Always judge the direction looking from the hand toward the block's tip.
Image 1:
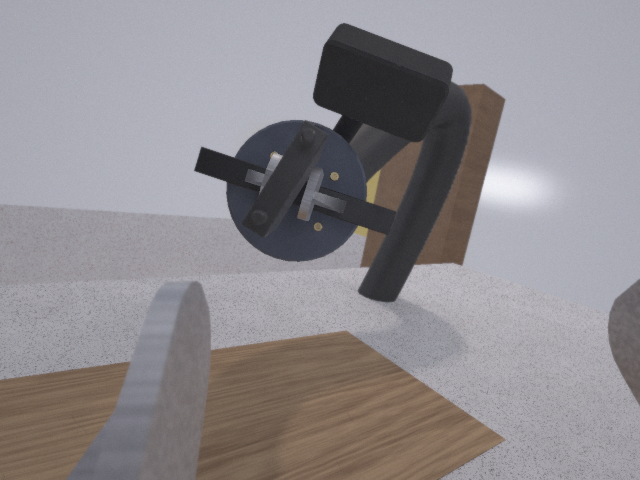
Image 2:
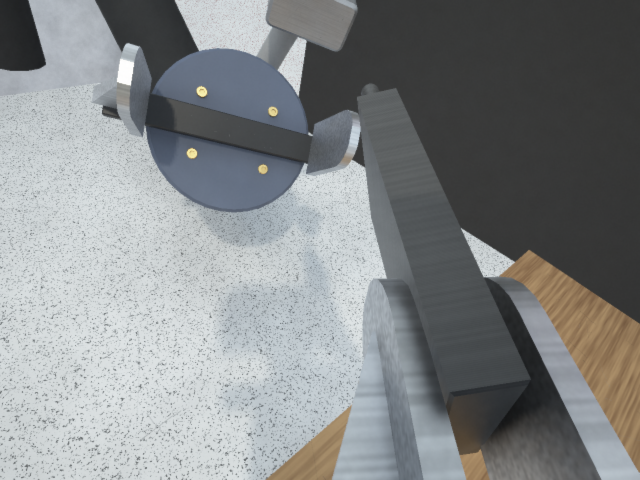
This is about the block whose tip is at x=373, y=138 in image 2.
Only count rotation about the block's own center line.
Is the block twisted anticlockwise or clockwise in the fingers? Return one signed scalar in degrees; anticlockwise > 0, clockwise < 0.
14

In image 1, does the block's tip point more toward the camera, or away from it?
toward
